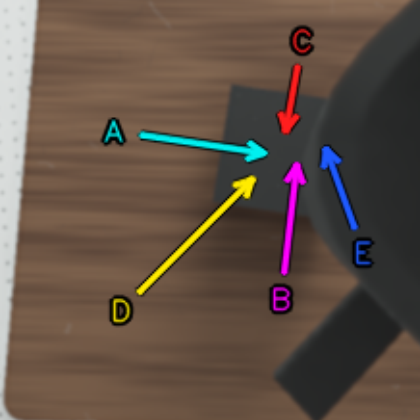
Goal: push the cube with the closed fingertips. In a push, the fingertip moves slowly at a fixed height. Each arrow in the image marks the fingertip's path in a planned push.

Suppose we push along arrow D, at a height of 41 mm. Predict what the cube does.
It slides, and turns clockwise by about 5° (seen from above).
